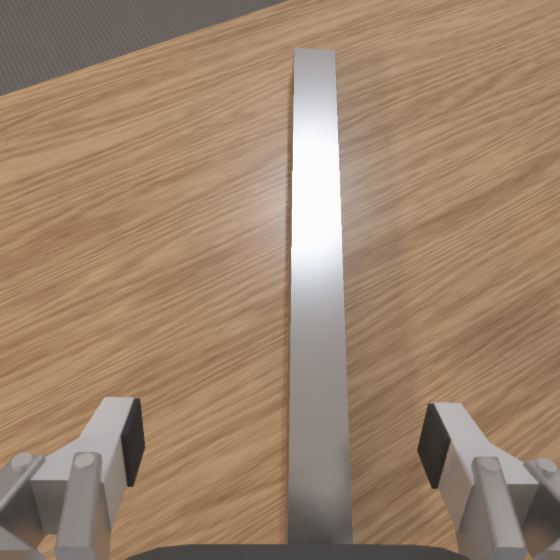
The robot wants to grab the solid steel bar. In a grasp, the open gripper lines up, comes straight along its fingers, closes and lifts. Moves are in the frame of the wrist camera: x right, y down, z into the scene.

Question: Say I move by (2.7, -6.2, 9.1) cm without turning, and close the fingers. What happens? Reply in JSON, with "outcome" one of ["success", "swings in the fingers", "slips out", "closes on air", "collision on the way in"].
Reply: {"outcome": "success"}
